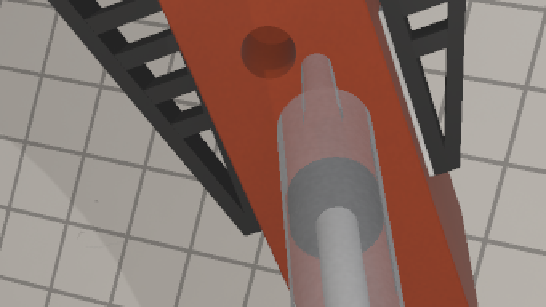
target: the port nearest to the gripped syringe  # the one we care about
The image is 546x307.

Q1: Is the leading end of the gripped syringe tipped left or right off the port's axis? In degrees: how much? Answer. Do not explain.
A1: 5° left
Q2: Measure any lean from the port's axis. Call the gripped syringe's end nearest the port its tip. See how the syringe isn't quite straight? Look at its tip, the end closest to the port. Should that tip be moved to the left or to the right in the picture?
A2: Right
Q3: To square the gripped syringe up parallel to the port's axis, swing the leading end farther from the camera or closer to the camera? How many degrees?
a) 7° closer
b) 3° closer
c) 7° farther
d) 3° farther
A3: c
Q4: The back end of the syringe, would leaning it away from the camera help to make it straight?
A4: No
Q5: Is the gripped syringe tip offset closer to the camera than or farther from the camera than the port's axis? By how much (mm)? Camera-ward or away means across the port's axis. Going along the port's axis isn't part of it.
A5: 0 mm
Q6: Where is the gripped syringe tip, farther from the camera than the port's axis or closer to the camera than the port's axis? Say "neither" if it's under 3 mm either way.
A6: neither
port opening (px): (268,52)
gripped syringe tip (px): (316,67)
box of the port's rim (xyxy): [240, 25, 296, 78]
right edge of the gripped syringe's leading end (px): (331,67)
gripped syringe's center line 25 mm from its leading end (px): (329,167)
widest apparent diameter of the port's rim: 55 px
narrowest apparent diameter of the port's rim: 53 px
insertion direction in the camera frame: [0.01, -0.65, 0.76]
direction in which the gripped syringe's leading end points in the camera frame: [-0.06, -0.74, 0.67]
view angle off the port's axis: 23°
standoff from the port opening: 4 mm
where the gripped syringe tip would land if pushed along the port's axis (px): (316,55)
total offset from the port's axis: 7 mm
